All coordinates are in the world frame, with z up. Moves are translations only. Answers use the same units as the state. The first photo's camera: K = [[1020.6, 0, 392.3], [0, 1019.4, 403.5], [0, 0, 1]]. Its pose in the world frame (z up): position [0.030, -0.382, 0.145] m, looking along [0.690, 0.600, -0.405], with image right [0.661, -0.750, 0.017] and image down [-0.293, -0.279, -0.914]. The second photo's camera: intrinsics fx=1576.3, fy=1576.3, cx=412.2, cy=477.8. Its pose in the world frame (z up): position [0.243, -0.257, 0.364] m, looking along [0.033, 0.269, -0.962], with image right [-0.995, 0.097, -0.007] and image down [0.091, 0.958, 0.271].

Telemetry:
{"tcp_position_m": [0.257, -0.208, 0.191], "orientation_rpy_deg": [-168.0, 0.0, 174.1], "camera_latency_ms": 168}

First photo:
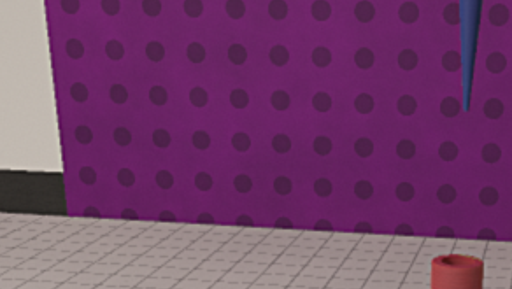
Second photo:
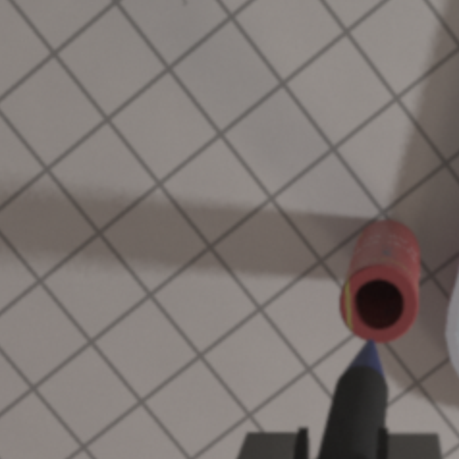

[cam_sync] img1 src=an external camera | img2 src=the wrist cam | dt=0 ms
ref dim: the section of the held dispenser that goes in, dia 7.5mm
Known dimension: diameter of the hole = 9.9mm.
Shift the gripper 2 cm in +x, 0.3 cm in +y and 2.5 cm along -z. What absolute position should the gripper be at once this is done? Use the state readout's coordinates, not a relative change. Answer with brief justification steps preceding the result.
Now at [0.257, -0.208, 0.191]
Move by [0.020, 0.003, -0.025]
x: 0.257 + 0.020 = 0.277
y: -0.208 + 0.003 = -0.205
z: 0.191 - 0.025 = 0.166
So: [0.277, -0.205, 0.166]
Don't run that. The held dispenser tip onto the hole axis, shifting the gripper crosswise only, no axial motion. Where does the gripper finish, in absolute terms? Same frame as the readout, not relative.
[0.257, -0.208, 0.191]
